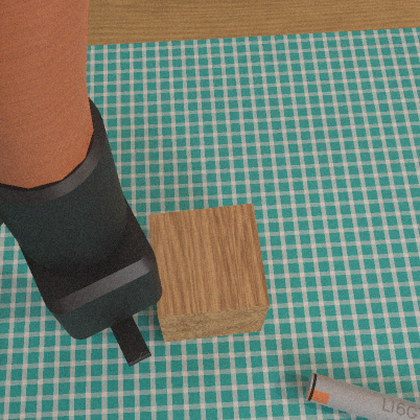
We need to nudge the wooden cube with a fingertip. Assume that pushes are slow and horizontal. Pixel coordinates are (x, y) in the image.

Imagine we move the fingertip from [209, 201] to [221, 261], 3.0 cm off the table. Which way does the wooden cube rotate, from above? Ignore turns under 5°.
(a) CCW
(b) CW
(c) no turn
b
